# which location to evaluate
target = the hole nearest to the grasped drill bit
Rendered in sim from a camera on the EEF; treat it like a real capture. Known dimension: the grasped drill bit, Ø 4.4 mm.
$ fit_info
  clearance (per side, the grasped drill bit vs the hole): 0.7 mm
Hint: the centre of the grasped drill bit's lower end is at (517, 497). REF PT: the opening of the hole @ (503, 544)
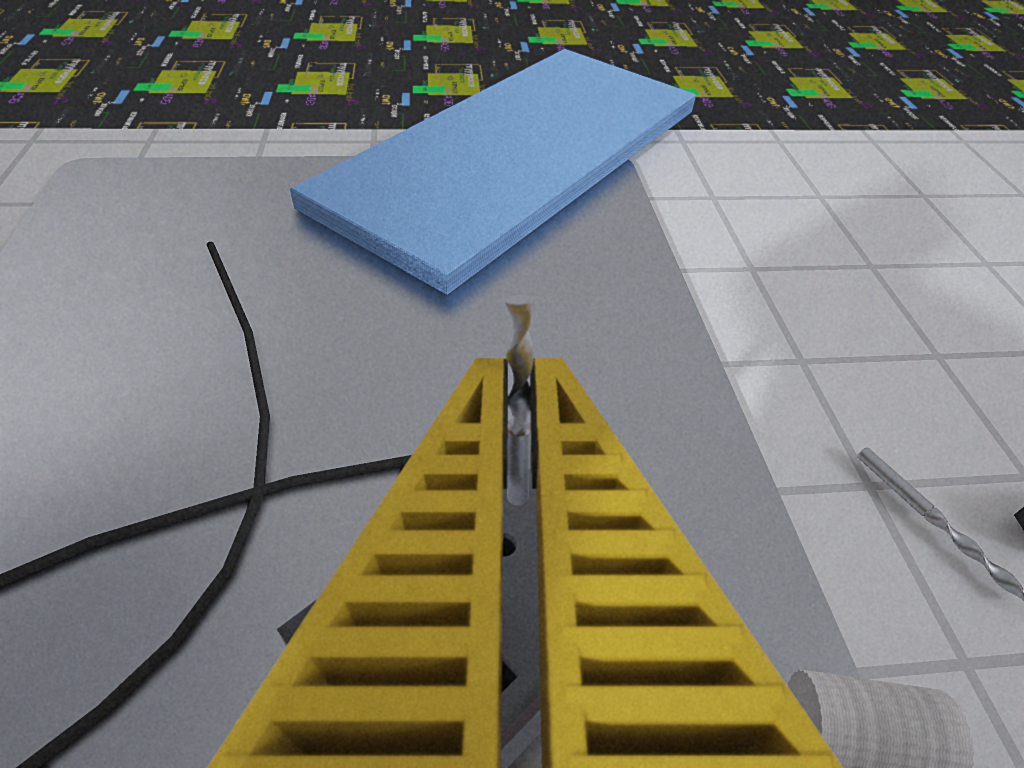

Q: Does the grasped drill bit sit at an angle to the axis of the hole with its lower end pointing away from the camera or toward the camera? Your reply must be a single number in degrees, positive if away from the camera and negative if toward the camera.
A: 1
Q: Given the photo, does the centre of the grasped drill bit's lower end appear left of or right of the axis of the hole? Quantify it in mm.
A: right, 2.1 mm
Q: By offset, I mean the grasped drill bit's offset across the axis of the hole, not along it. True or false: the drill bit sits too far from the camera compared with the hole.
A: True
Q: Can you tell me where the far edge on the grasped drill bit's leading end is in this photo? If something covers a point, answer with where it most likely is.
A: (518, 489)
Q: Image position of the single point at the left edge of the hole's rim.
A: (490, 543)
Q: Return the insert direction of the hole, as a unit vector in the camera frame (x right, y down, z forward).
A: [-0.05, 0.67, 0.74]
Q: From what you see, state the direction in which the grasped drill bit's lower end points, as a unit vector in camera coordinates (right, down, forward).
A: [0.00, 0.66, 0.75]
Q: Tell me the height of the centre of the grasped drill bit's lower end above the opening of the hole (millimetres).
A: 16.6 mm
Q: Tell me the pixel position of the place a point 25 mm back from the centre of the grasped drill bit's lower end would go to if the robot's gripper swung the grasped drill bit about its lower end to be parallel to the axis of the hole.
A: (526, 421)
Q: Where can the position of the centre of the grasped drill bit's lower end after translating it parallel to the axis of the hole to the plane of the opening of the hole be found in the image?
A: (513, 537)
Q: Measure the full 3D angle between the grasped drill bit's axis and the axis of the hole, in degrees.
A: 3°
